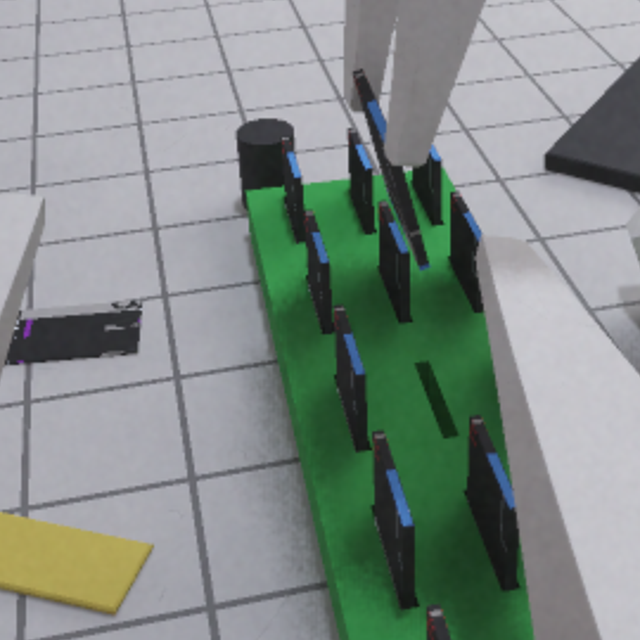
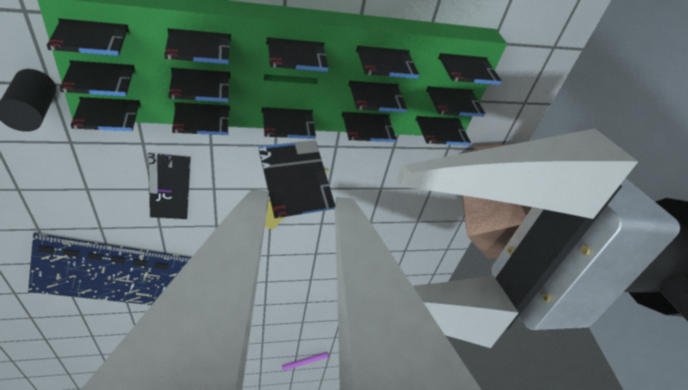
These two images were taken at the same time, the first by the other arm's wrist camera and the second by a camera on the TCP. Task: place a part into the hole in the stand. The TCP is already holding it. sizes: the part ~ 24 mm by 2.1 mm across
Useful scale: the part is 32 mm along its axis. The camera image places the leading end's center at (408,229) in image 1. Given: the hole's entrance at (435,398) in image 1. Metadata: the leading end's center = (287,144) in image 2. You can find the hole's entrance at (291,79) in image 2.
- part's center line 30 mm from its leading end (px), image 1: (375,114)
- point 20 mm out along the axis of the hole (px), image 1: (436,322)
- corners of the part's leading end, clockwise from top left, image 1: (387,193), (397,190), (430,268), (420,271)
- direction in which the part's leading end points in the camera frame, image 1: [0.23, 0.70, 0.67]
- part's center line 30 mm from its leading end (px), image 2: (304,208)
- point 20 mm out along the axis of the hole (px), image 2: (294,105)
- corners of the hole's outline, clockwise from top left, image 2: (264,74), (318,78), (317,84), (263,80)
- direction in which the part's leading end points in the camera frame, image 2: [-0.26, -0.86, 0.43]
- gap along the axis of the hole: 41 mm
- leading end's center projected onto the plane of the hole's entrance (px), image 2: (281,87)
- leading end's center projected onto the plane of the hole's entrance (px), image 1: (409,388)
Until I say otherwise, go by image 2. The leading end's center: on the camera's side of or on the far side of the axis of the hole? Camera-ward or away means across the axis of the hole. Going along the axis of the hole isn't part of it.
far side
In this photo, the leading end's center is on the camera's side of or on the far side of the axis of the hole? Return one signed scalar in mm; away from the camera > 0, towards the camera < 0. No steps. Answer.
+4
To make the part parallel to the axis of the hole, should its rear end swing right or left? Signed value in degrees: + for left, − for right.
+7
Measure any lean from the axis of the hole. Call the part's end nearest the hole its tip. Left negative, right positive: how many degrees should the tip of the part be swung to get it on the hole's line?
7°
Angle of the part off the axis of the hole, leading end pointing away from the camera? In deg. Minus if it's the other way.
-16
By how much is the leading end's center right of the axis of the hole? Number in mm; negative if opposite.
-5
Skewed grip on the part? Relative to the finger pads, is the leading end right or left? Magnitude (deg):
left, 17°
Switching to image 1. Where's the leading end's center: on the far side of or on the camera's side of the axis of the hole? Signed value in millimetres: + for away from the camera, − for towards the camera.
+3
